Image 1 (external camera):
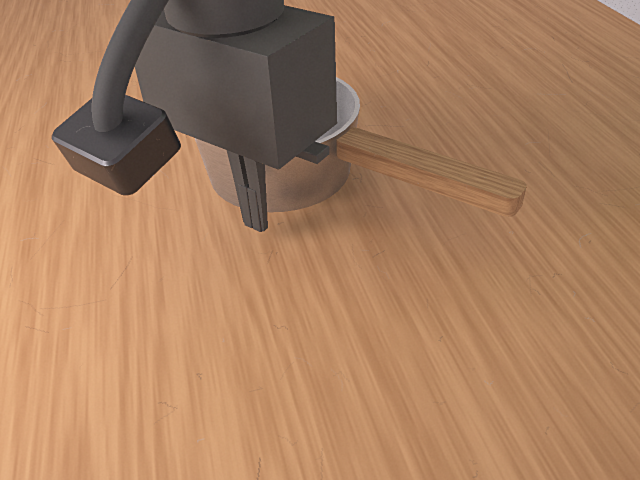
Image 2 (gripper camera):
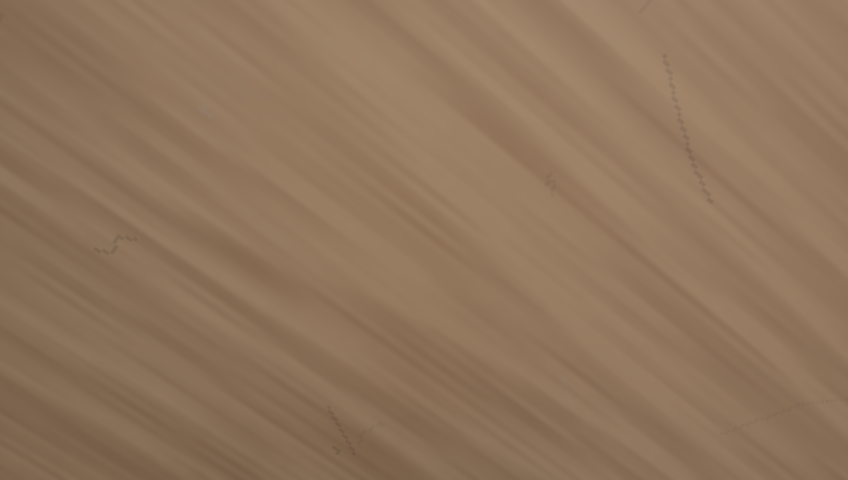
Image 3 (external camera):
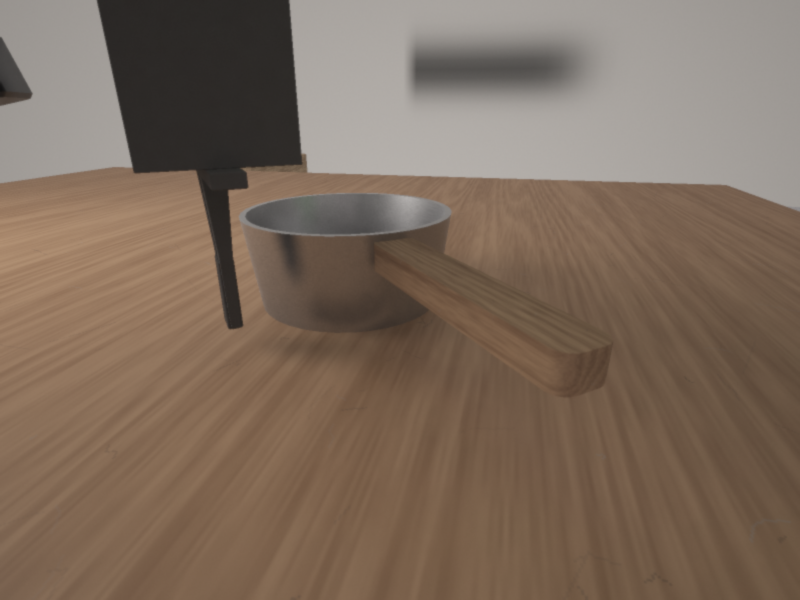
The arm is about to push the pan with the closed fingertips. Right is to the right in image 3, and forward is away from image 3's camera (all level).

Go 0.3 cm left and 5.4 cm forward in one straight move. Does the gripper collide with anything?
Yes.
